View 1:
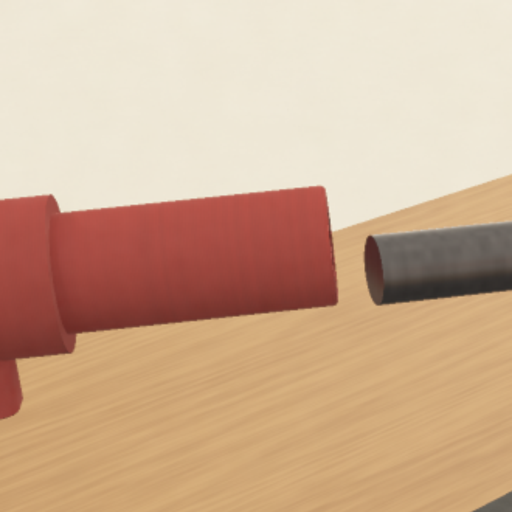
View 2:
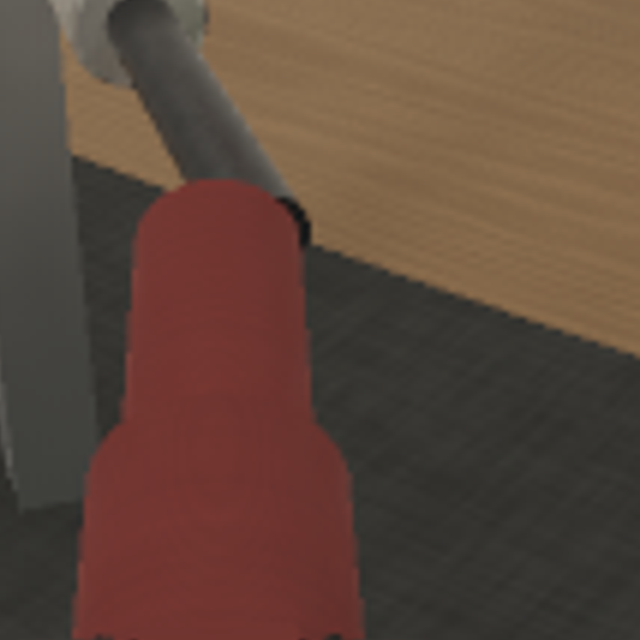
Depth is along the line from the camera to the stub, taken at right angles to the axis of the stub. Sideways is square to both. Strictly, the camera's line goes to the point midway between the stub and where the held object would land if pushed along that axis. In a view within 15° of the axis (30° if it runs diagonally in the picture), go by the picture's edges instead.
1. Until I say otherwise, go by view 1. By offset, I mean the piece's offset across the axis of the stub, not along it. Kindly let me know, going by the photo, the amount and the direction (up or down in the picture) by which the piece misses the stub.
Up, 2.7 mm
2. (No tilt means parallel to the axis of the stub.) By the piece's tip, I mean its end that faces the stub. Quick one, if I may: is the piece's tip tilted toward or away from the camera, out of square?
Toward
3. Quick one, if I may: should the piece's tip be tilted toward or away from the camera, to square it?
Away
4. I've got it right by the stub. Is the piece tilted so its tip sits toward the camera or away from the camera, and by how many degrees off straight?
Tip toward the camera, 15.4°
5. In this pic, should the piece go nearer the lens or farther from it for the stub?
Nearer
